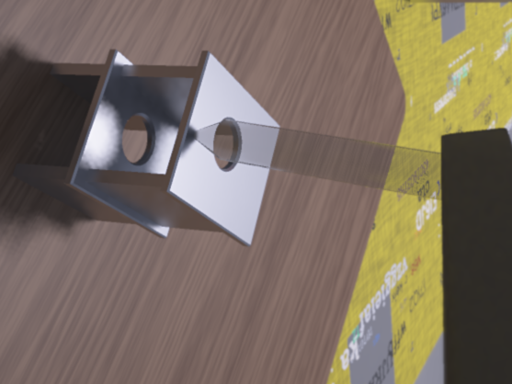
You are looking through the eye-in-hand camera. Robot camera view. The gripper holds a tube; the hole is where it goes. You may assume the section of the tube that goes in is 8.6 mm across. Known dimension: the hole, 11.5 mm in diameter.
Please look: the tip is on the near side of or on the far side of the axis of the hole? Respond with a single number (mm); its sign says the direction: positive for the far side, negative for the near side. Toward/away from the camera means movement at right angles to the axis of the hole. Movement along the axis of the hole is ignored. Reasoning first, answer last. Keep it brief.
Tip at x=197, y=135, hole at x=228, y=144
Gap along the axis ≈ 0.3 mm
Pushed straight in, it lands at x=195, y=134
Its miss has a component of 32.5 px to the near side
Scale that way ≈ 2.43 px/mm
Offset = 32.5 / 2.43 = 13.4 mm
Final answer: -13.4
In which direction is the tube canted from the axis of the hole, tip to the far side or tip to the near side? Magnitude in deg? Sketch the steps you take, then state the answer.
If it were straight, the tube would be seen about 57° from end-on
It's seen about 49° from end-on
Its rear end leans 57 - 49 = 8° to the near side, so its tip points to the far side
Final answer: Far side, 8 deg
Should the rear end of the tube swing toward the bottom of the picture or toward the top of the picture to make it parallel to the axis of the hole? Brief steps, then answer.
Tip at x=197, y=135
50 mm back along its center line: x=404, y=170
If it were straight, that would be at x=420, y=146
The difference has a component of 23.8 px toward the bottom of the picture
At about 5.23 px/mm, that's 23.8 / 5.23 = 4.6 mm
Its rear end leans asin(4.6 / 50) = 5° that way, so its tip points toward the top of the picture
Final answer: Up
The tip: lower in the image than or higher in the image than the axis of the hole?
Higher
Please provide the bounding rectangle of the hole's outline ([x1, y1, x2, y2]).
[214, 119, 240, 169]
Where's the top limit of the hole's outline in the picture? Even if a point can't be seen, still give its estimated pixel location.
x=229, y=119
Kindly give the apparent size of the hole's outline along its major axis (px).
50 px
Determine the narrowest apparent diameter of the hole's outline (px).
26 px
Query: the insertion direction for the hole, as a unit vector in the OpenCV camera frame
[-0.95, -0.06, 0.30]
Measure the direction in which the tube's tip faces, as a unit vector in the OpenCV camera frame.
[-0.89, -0.15, 0.43]
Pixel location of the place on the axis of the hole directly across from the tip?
x=229, y=144
